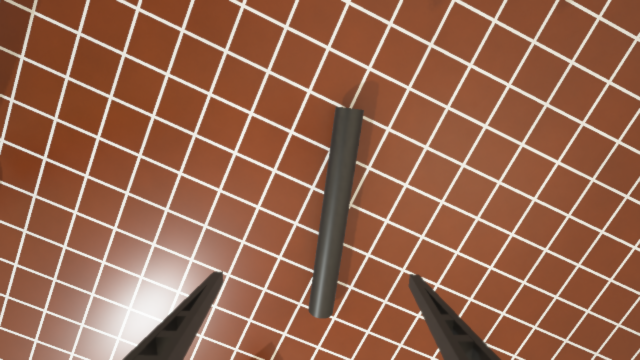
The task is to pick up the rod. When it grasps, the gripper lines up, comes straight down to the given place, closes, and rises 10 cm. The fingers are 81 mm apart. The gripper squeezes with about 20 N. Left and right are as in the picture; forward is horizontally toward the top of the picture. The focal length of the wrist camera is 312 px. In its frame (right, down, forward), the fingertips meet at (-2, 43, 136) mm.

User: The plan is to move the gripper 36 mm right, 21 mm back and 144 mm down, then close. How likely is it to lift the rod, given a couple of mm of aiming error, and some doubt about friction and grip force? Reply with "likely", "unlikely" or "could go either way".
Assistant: likely

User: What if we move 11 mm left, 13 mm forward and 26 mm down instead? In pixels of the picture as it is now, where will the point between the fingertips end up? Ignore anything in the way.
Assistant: (294, 228)

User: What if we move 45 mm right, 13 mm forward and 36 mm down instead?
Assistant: (399, 222)

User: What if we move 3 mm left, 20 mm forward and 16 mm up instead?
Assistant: (308, 251)

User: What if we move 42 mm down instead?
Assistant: (316, 239)
